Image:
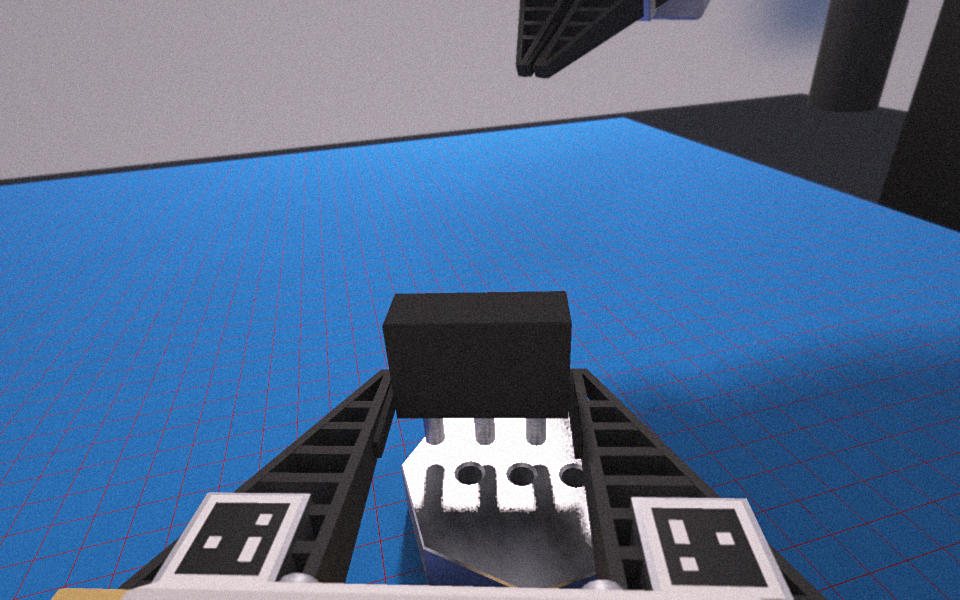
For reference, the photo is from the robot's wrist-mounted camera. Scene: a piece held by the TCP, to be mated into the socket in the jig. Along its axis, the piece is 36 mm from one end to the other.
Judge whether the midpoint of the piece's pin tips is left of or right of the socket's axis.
Left

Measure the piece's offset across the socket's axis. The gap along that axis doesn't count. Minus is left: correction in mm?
8.2 mm

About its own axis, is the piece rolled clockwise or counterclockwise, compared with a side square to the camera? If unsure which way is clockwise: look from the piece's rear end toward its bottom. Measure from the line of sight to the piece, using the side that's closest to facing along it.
Clockwise

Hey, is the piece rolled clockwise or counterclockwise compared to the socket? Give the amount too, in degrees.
1° counterclockwise

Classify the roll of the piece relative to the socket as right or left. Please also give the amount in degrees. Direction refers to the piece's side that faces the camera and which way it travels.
1° right

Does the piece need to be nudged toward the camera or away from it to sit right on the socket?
Toward it

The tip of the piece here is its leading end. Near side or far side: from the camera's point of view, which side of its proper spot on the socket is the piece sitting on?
Far side

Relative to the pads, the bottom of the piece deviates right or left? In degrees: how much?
0°
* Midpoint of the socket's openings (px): (521, 474)
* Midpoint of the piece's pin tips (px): (485, 438)
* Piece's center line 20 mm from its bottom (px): (481, 370)
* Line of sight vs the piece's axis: 46°
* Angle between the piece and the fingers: 90°
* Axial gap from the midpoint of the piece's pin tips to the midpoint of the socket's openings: 0.45 cm
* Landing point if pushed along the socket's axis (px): (486, 452)
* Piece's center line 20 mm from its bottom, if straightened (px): (481, 370)
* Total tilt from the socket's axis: 0°
